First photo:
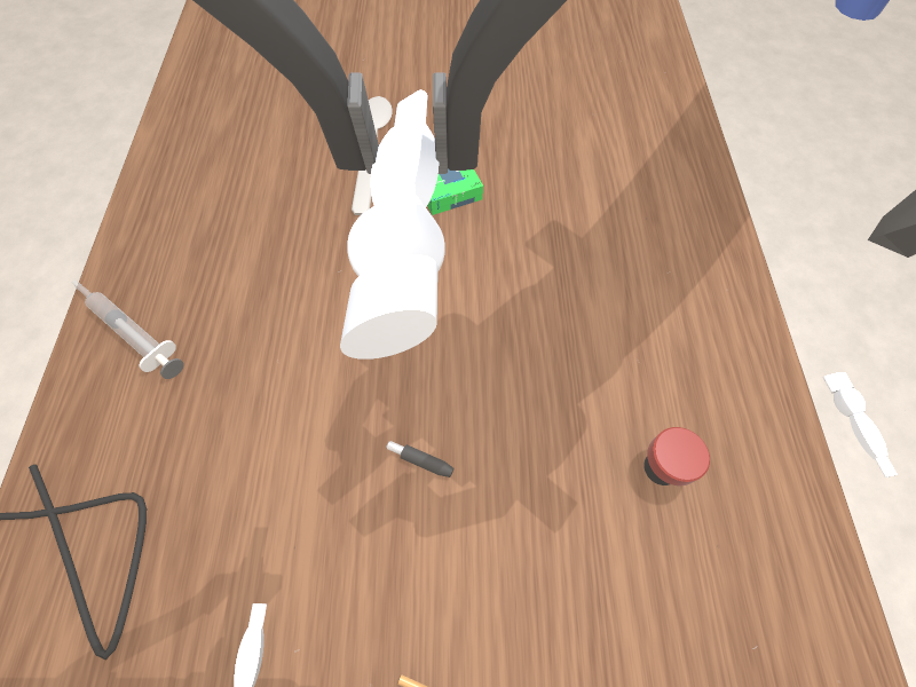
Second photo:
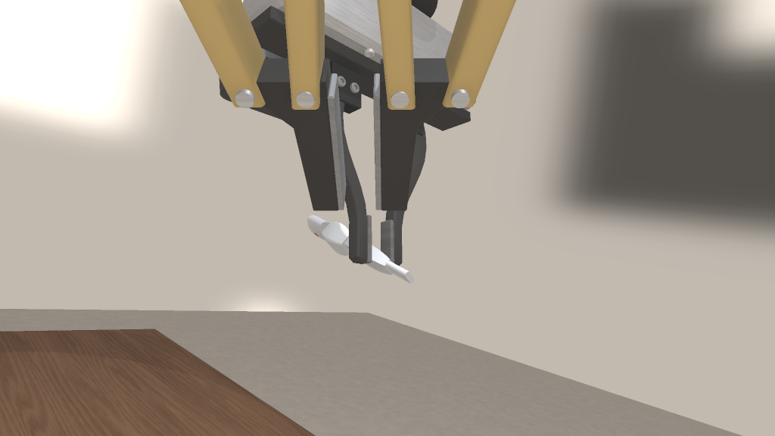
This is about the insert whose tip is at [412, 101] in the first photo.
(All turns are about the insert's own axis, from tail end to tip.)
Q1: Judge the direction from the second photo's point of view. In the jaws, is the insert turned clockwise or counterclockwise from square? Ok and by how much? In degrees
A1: 30° clockwise

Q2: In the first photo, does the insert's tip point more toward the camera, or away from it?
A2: away

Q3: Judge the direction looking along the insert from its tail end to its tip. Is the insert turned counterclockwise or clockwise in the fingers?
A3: counterclockwise

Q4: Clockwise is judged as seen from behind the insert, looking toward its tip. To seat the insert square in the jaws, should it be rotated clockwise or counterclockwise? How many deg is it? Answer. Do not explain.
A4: 30° clockwise

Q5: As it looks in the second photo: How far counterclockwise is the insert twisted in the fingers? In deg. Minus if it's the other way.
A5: -30

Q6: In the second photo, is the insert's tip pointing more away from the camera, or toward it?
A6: toward
